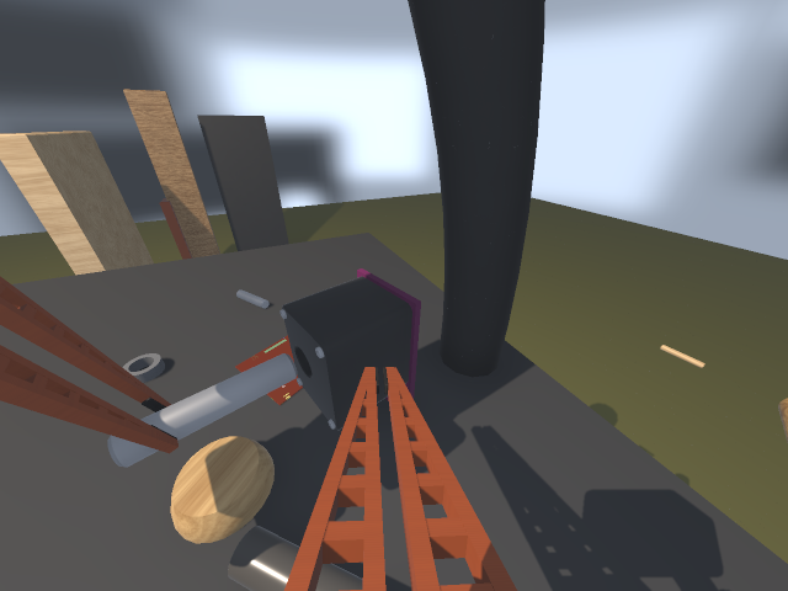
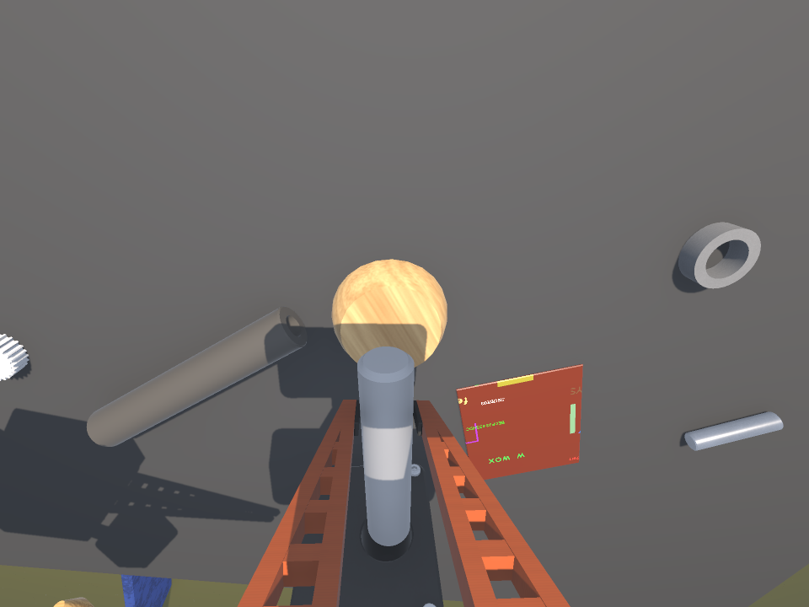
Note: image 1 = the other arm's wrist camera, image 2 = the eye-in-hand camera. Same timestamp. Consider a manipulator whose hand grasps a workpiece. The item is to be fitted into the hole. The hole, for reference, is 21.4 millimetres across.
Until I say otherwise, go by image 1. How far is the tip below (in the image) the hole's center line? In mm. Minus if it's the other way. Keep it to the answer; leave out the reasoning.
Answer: -2
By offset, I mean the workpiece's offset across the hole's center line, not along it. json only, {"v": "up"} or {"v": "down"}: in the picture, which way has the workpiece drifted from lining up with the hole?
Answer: {"v": "up"}
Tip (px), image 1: (292, 364)
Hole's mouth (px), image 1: (303, 362)
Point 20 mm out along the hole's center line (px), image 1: (272, 377)
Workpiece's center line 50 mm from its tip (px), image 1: (201, 409)
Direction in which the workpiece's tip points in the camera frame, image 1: [0.76, -0.34, 0.56]
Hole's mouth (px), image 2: (386, 533)
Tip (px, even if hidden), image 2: (388, 526)
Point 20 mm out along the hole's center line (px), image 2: (385, 503)
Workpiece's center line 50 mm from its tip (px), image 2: (387, 440)
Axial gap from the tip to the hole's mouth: 7 mm
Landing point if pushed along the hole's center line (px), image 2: (389, 536)
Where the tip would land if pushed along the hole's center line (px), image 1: (302, 359)
